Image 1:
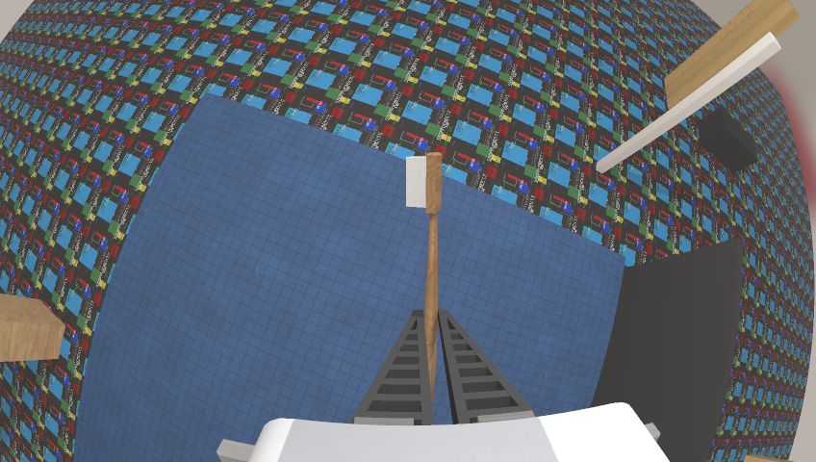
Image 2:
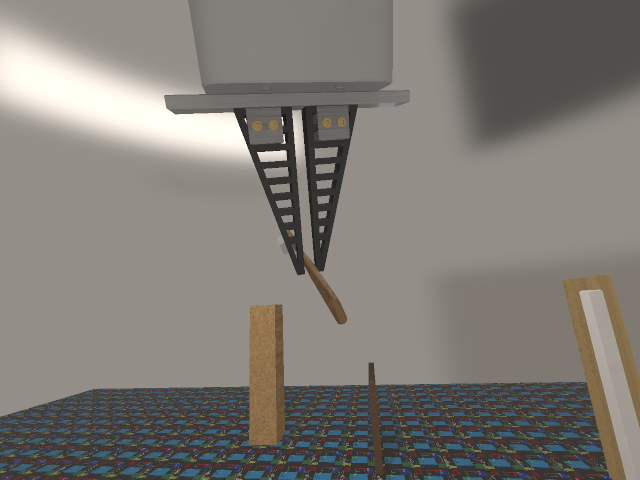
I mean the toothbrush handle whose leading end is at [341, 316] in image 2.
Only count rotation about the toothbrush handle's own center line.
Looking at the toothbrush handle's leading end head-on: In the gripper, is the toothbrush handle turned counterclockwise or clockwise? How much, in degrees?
Counterclockwise, 19°
